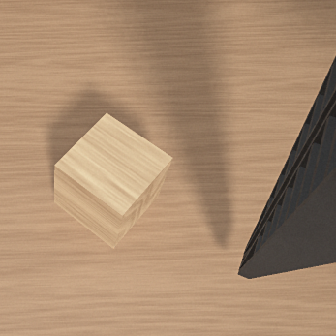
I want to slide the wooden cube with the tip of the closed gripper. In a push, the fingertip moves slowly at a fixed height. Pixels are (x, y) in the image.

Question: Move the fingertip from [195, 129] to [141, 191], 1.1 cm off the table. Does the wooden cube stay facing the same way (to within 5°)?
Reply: No.
